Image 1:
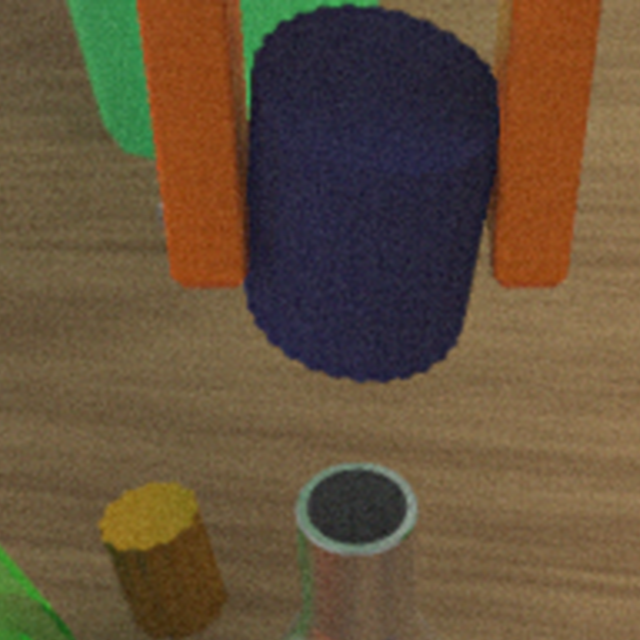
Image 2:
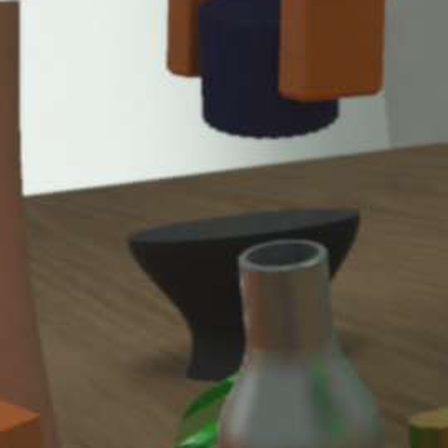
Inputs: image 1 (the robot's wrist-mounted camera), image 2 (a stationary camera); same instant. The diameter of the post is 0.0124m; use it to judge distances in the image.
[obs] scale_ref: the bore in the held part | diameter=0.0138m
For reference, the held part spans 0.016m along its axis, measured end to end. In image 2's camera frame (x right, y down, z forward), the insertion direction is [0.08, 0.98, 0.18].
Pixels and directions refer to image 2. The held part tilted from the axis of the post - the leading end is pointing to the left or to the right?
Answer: Left
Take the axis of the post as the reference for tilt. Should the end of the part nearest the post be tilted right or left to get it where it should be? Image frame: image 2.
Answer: right
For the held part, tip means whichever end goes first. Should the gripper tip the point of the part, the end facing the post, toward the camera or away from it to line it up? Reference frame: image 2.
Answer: Toward the camera
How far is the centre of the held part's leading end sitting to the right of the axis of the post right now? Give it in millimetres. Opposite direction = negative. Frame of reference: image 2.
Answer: 0.2
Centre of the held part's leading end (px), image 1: [355, 301]
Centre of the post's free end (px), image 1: [357, 506]
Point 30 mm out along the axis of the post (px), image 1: [353, 172]
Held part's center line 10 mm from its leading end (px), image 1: [370, 171]
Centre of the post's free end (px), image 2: [282, 254]
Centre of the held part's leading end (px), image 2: [270, 114]
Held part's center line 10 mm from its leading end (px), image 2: [269, 45]
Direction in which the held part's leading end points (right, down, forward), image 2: [0.01, 0.96, 0.29]
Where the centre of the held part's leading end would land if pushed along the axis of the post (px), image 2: [283, 253]
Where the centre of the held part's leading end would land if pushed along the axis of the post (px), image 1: [357, 505]
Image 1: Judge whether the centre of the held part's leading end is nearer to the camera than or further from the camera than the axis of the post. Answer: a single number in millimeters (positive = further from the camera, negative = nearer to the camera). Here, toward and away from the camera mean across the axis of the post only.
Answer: 0.2
